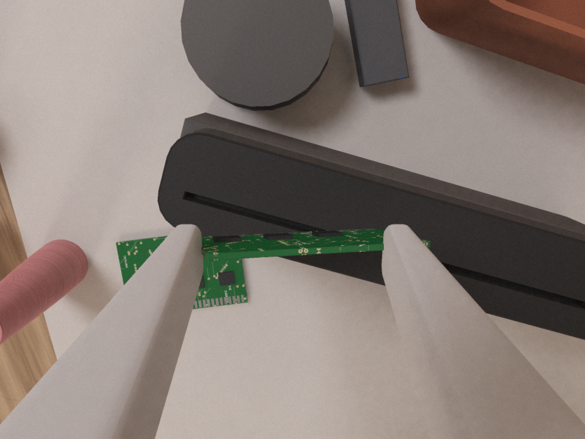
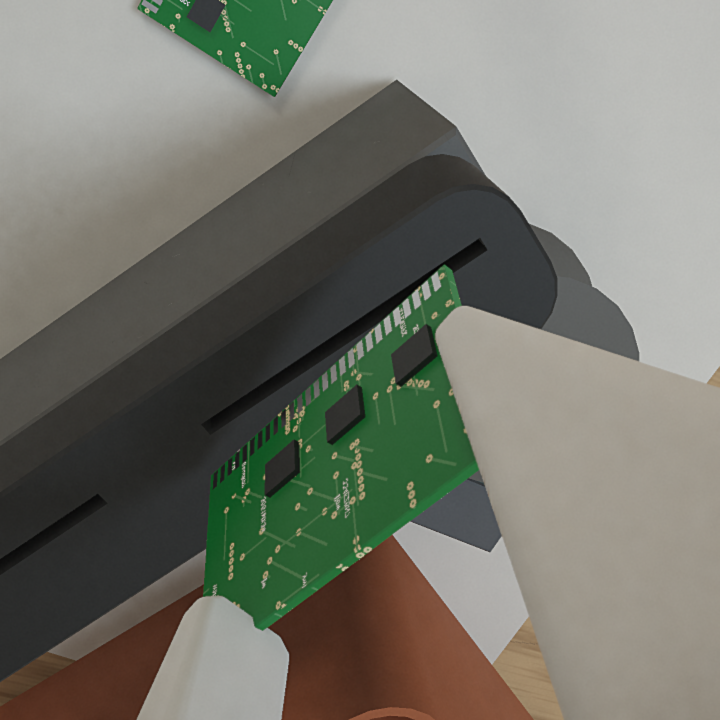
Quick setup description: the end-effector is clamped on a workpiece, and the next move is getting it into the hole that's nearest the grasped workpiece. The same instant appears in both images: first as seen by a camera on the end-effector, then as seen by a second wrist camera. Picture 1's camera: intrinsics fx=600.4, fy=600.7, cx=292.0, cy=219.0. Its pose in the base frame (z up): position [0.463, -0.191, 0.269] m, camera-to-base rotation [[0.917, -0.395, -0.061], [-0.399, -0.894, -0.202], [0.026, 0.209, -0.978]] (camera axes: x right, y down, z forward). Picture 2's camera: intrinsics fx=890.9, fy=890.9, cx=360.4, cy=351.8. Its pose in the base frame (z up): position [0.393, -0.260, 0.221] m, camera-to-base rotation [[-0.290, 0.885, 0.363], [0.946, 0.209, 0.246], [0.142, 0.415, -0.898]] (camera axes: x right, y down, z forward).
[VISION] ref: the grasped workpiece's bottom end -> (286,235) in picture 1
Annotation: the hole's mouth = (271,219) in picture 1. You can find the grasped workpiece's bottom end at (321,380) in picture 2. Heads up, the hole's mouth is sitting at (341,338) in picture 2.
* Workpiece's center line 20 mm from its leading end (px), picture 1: (305,242)
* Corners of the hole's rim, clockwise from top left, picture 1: (184,191), (358,239), (356,247), (182,199)
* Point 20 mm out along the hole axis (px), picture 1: (271,234)
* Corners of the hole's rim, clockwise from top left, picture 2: (200,424), (480,237), (487,250), (210,435)
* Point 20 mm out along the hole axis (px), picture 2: (358,393)
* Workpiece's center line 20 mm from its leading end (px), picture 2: (327,477)
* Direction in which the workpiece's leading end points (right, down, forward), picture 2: [-0.08, -0.64, 0.76]
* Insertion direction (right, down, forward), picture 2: [-0.14, -0.42, 0.90]
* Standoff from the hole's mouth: 11.5 mm
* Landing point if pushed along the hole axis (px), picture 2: (314,350)
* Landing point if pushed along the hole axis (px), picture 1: (285,226)

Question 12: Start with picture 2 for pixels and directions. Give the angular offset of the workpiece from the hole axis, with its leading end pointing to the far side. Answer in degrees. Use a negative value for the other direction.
-14

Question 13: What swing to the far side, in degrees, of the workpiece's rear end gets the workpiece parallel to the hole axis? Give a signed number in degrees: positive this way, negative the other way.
-14

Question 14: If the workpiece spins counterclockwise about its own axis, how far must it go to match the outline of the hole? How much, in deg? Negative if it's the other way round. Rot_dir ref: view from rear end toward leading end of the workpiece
-16

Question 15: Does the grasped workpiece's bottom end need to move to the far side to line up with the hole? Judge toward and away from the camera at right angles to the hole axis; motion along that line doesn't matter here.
No

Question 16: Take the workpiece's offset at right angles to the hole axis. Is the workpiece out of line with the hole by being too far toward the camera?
No

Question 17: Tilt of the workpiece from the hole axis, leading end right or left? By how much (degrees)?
Right, 7°

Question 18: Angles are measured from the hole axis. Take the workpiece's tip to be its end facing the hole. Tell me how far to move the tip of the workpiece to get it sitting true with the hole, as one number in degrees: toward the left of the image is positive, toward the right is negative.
7°

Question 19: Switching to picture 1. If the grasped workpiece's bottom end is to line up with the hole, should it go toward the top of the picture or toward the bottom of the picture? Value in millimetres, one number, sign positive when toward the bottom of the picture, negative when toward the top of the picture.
-2.4

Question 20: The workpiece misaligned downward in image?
Yes
